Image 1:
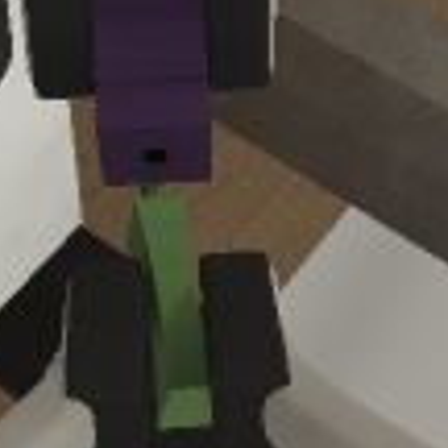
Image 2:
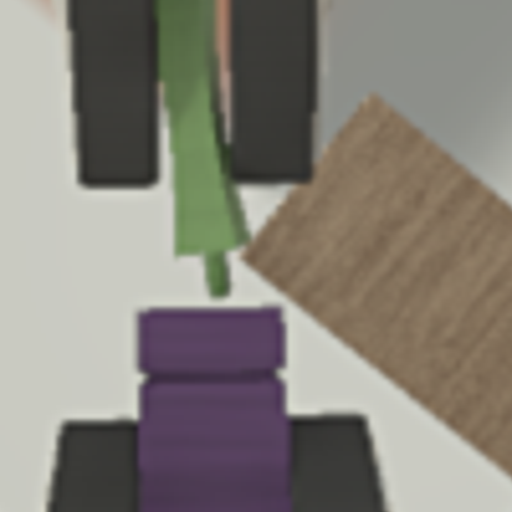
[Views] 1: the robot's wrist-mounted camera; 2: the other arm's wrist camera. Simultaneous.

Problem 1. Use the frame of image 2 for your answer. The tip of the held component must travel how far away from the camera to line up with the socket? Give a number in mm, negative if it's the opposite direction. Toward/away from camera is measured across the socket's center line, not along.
-5.8
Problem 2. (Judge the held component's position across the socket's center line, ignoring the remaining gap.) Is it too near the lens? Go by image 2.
No
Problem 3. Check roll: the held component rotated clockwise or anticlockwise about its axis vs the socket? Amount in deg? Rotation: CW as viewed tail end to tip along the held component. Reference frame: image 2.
Hard to tell from this view: somewhere between 69° clockwise and 1° clockwise. A closer look or another angle would help.
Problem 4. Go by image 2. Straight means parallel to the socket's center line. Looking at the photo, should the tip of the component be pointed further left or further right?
It should be pointed further left.
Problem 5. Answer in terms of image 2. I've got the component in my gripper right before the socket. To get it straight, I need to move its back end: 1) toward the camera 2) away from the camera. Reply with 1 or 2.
2
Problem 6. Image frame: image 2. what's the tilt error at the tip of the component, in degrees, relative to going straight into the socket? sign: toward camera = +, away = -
-10°
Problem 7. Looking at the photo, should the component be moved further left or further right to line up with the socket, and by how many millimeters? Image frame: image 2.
Further left, 1.2 mm
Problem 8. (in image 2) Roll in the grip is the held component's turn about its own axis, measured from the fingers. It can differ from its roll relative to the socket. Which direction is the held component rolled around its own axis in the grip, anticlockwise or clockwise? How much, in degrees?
Hard to tell from this view: somewhere between 35° clockwise and 33° anticlockwise. A closer look or another angle would help.
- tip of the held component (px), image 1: (148, 188)
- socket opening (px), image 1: (155, 156)
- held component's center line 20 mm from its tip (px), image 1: (172, 311)
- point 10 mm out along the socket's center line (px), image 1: (158, 224)
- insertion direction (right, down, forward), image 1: [-0.07, -0.85, 0.52]
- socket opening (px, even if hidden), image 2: (210, 311)
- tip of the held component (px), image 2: (221, 297)
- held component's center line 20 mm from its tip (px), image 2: (195, 114)
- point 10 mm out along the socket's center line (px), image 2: (208, 217)
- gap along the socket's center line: 1.8 mm
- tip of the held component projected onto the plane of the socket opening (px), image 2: (221, 314)
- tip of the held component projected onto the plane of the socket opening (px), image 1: (147, 176)
